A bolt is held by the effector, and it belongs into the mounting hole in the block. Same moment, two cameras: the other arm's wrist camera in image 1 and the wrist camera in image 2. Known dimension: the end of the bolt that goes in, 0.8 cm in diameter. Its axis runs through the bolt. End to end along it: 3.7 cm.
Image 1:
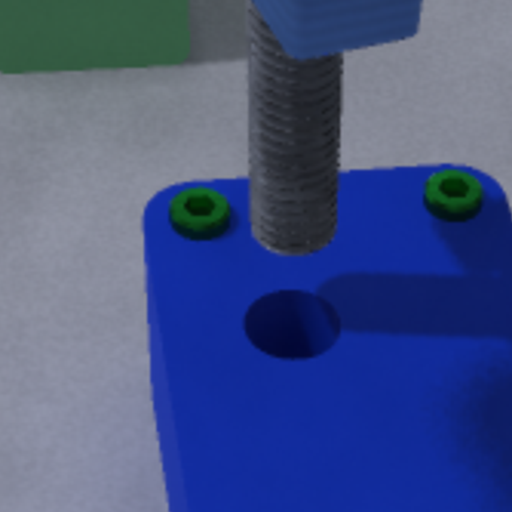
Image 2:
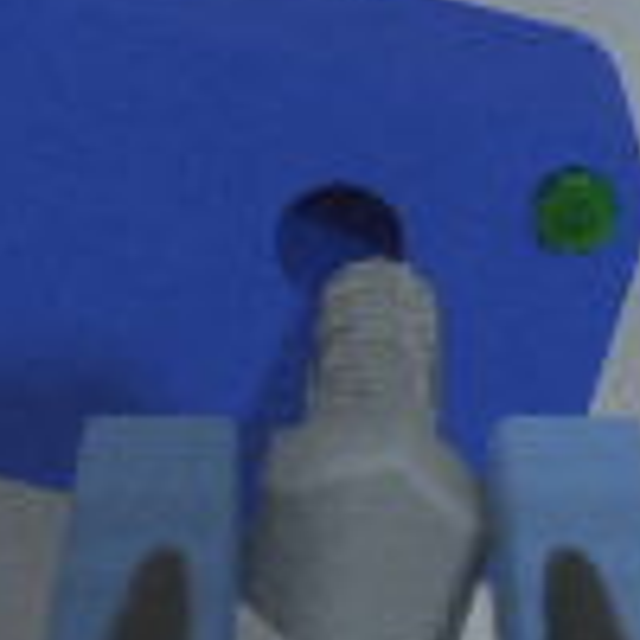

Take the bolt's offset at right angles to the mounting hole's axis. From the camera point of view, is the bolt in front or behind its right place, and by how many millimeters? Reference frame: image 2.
Behind, 1.0 mm
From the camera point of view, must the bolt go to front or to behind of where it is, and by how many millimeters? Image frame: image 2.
To front, 1.0 mm
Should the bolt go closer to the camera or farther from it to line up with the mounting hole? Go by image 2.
Closer
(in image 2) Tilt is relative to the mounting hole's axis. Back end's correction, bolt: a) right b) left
a
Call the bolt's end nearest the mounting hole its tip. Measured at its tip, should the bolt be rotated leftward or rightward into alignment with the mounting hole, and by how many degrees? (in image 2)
Leftward, 2°
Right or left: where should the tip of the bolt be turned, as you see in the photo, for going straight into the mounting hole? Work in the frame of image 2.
left
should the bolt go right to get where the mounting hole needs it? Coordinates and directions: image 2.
no
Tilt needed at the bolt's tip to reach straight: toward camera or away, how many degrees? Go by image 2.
Toward, 2°
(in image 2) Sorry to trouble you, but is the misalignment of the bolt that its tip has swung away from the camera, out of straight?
Yes
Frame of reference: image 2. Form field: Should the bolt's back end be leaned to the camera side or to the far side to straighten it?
The back end should be leaned 2° to the far side.
